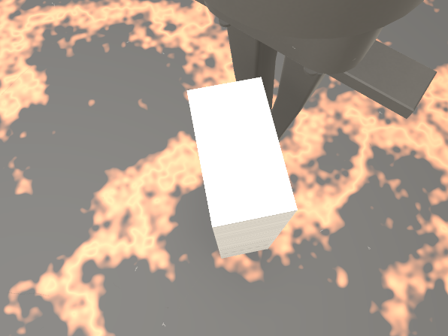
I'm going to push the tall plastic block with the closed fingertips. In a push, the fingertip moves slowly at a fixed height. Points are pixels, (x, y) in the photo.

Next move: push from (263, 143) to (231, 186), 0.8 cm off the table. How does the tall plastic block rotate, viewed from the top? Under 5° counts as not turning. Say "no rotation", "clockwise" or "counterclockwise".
counterclockwise

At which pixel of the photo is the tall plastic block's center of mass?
(236, 188)
